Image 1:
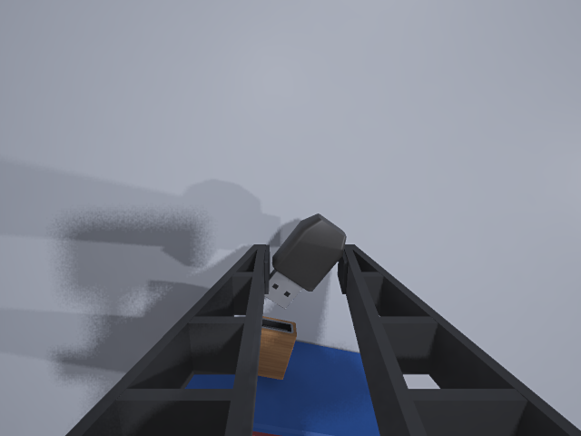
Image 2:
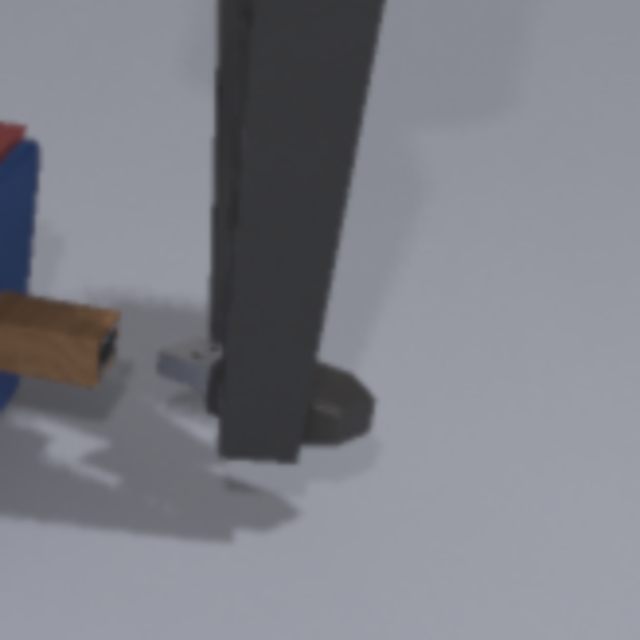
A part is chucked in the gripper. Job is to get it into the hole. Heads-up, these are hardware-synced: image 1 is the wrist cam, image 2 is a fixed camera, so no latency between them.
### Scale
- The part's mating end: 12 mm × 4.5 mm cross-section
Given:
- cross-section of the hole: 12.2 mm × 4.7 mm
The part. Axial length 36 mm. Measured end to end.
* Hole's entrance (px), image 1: (275, 325)
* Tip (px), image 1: (272, 298)
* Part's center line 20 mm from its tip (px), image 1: (304, 258)
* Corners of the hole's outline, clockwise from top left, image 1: (260, 318), (290, 324), (291, 332), (260, 326)
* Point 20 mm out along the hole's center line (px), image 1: (289, 280)
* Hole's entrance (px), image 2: (107, 349)
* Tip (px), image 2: (176, 354)
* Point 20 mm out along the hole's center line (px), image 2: (222, 370)
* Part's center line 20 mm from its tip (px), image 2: (274, 391)
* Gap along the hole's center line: 11.1 mm
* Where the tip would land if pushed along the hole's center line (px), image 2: (113, 343)
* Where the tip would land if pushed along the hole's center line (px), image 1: (265, 322)
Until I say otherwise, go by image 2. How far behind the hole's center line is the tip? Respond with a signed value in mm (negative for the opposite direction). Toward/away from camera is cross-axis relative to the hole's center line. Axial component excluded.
4.0
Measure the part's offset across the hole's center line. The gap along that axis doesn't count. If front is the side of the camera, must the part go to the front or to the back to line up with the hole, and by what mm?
To the front, 4.0 mm.
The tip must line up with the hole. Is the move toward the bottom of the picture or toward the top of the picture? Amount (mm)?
1.2 mm down
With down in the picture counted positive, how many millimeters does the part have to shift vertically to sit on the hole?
1.2 mm
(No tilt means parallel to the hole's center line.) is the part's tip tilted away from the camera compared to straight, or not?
yes
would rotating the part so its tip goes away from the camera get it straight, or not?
no
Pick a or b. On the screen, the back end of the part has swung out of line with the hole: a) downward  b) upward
a
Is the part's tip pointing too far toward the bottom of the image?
No
